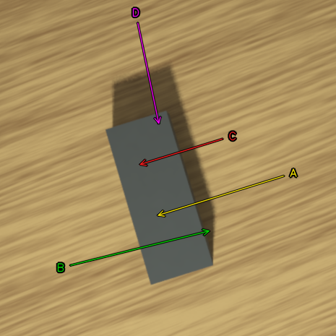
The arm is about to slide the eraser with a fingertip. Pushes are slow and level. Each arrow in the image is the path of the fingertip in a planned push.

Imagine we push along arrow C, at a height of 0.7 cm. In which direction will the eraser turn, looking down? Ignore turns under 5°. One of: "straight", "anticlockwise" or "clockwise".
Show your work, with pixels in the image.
The push goes from (222, 138) to (140, 164).
In the image, it goes mostly left.
The center of mass is at (160, 195).
The push's line passes above the center of mass.
Pushing left, above the center of mass, turns it counterclockwise.
Answer: anticlockwise
